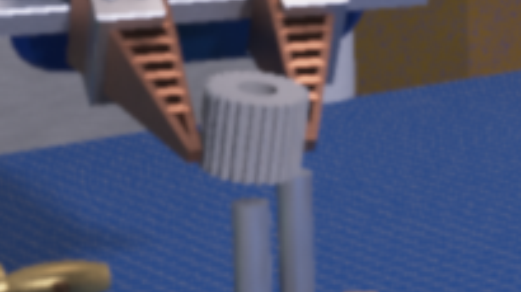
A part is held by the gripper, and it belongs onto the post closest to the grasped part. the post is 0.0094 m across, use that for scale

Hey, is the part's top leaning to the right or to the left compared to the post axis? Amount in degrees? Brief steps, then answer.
Leading end at (248, 165)
10 mm back along its center line: (252, 126)
If it were straight, that would be at (247, 125)
The difference has a component of 5.8 px to the right
At about 4.15 px/mm, that's 5.8 / 4.15 = 1.4 mm
Its top leans asin(1.4 / 10) = 8° that way, so its leading end points to the left
=> 8° right
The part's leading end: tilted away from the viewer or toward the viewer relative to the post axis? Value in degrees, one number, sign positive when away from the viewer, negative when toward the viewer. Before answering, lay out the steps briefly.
If it were straight, the part would be seen about 77° from end-on
It's seen about 69° from end-on
Its top leans 77 - 69 = 8° toward the viewer, so its leading end points away from the viewer
=> +8
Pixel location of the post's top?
(250, 202)
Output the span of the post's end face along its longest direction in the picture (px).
39
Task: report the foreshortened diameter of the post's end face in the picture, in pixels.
9
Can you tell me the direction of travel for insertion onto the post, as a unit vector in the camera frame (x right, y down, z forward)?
[0.02, 0.99, 0.14]
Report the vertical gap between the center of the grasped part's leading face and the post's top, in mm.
9.2
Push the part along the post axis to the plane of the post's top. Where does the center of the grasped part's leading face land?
(249, 202)
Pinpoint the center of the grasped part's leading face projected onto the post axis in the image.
(249, 165)
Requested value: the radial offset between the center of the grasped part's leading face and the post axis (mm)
0.2
